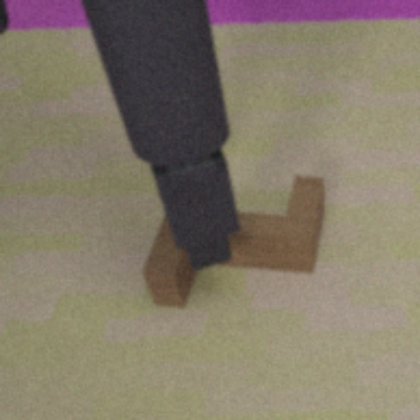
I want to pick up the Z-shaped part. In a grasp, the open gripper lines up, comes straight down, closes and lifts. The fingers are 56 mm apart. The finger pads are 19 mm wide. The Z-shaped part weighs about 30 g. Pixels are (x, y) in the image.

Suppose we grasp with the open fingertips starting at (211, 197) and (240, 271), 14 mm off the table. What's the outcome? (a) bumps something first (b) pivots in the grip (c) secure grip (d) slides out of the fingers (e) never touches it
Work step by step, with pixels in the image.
Way in: clear.
The fingers overlap it by 11 mm from their tips.
Width at the pads: 26 mm
Once gripped, the pads press on it head-on.
Weight: about 30 g
Center of mass: (241, 240), 7 mm horizontally from the middle of where it's gripped
The pads can hold that.
Answer: c
